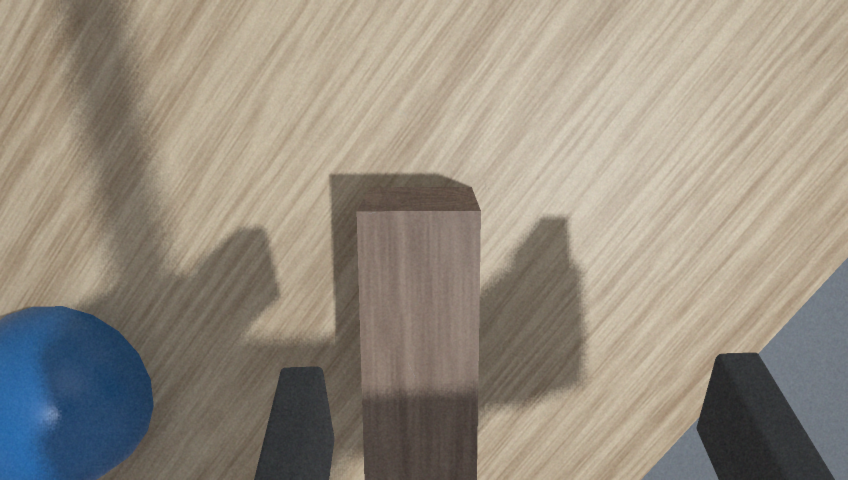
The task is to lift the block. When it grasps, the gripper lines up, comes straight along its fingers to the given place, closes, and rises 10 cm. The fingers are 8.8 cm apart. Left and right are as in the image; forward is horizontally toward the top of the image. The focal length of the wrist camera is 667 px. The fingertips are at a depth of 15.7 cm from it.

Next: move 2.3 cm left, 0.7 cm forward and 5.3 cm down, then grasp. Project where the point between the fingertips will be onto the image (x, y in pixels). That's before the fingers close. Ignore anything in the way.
(420, 299)

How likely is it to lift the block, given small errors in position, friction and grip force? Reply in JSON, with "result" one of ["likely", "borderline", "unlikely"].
{"result": "borderline"}

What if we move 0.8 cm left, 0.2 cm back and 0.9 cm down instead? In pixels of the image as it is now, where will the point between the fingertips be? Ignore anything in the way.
(477, 388)
